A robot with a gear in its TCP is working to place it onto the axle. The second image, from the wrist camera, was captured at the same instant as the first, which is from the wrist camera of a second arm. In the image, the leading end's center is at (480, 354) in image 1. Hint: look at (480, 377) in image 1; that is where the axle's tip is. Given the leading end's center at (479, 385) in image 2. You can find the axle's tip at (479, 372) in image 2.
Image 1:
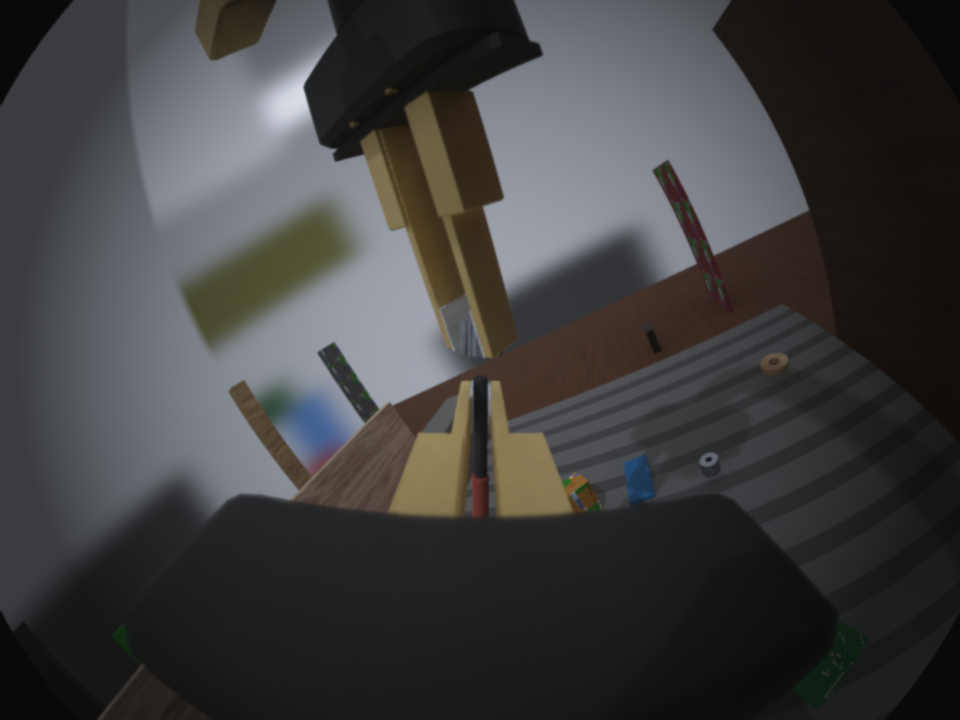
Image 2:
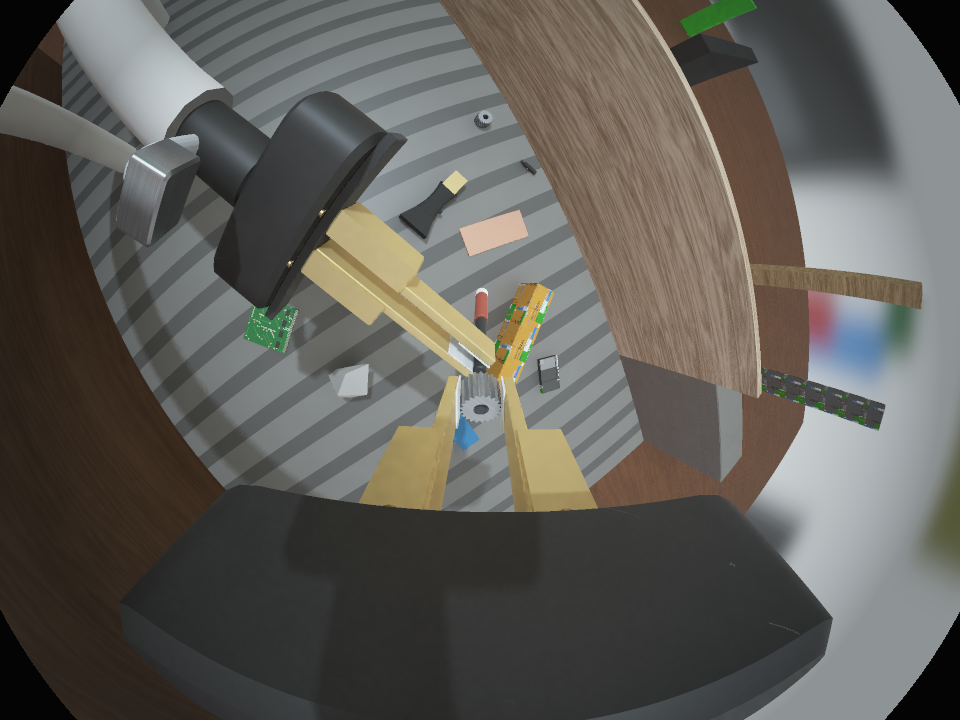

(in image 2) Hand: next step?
Swing the gear's rear end 4° left and 6° to the near side, pivoting on its leading end. Then guide it straight on.
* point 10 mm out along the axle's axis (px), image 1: (480, 358)
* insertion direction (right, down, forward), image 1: [0.00, 0.97, 0.23]
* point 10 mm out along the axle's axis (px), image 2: (479, 382)
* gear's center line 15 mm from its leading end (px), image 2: (480, 406)
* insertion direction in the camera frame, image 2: [0.01, -0.58, 0.81]
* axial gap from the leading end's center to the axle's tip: 12.3 mm
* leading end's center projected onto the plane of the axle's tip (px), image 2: (479, 372)
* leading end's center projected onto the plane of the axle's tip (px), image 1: (480, 377)
